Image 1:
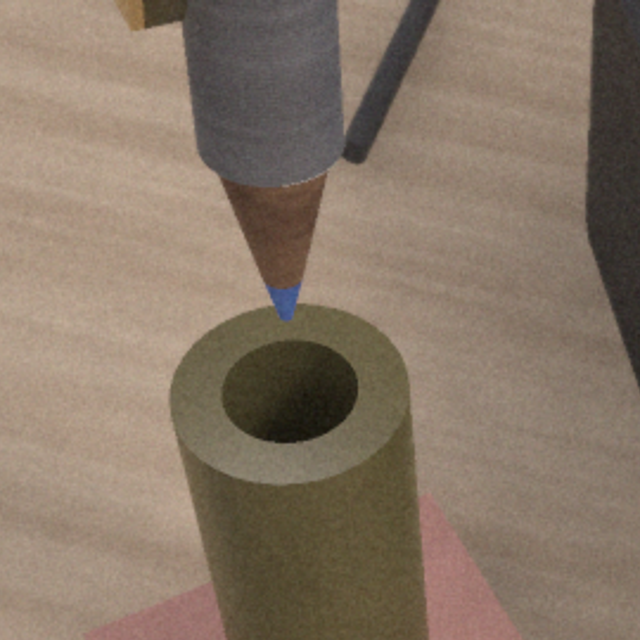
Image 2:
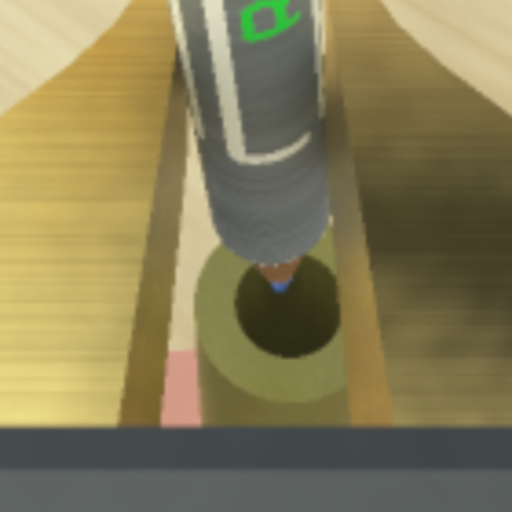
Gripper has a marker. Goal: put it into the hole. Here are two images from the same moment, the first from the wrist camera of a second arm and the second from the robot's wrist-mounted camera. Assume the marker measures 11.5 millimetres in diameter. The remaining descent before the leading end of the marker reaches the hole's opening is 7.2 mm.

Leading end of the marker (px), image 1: [286, 316]
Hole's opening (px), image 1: [290, 390]
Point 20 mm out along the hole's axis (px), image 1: [263, 225]
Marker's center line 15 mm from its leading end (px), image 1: [273, 172]
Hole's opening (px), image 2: [289, 302]
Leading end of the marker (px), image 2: [280, 286]
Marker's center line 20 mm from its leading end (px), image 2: [269, 193]
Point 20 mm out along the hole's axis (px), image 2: [292, 200]
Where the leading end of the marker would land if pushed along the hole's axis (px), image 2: [280, 320]
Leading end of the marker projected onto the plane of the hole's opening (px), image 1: [294, 371]
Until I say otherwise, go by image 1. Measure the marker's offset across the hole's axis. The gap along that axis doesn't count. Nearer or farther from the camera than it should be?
farther
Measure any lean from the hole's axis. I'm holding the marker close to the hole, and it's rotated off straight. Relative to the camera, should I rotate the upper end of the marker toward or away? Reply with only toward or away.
toward
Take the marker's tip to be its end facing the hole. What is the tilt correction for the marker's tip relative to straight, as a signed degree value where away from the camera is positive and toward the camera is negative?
+5.7°
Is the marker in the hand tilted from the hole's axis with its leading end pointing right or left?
Left
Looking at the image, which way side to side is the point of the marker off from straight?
Left
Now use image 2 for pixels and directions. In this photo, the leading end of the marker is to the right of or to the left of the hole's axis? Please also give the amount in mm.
Left, 1.0 mm
